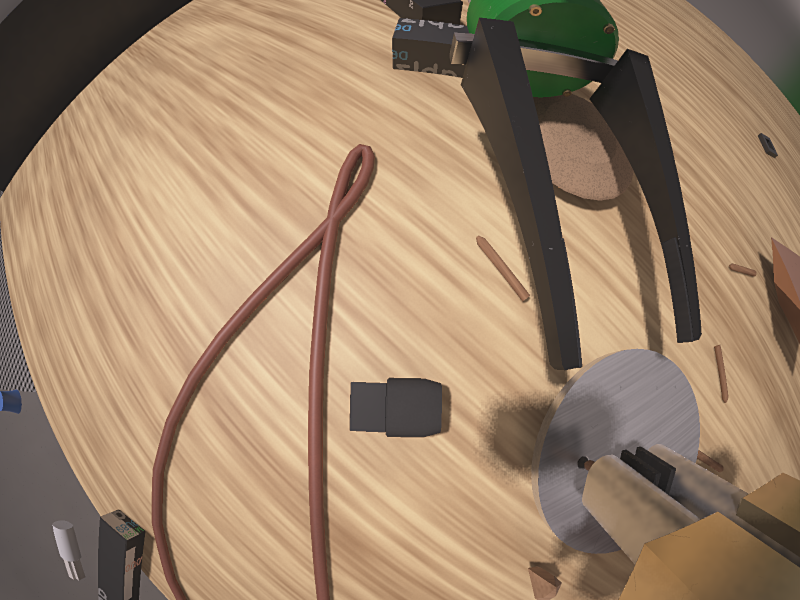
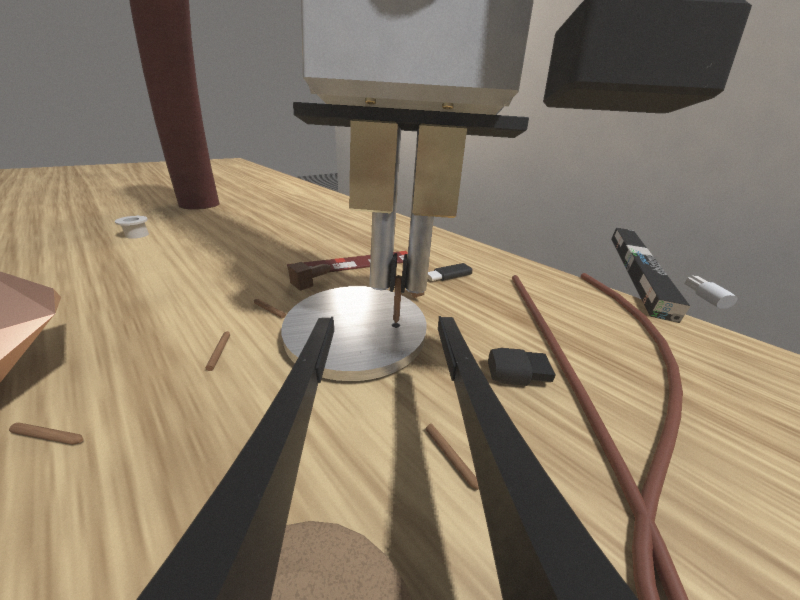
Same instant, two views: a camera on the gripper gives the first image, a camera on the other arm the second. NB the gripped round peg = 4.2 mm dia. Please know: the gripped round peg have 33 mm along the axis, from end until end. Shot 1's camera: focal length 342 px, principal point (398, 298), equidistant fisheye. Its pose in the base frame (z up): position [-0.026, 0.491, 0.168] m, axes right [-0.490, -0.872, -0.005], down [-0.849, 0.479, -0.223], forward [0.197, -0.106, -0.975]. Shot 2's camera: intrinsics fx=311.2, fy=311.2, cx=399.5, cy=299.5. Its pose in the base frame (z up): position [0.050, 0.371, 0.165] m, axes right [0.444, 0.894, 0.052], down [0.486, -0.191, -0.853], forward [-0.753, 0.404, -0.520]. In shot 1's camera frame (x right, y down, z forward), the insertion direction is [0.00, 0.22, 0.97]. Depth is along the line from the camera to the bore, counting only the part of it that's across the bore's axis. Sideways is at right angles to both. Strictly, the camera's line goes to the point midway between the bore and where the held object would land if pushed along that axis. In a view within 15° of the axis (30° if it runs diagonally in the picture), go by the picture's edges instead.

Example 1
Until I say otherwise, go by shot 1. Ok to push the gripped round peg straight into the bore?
Yes. It's lined up and straight, so guide it straight in.
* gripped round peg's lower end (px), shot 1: (586, 463)
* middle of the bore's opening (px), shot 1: (583, 462)
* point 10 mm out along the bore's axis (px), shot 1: (596, 468)
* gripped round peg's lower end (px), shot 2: (396, 322)
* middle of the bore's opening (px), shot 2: (395, 325)
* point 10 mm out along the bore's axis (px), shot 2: (396, 312)
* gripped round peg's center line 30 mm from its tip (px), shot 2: (398, 281)
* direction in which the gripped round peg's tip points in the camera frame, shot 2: [-0.06, 0.86, 0.52]
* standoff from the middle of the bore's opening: 0.002 m
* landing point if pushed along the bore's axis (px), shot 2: (395, 325)
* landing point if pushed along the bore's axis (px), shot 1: (583, 462)
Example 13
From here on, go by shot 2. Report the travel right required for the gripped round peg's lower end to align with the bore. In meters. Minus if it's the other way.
0.000
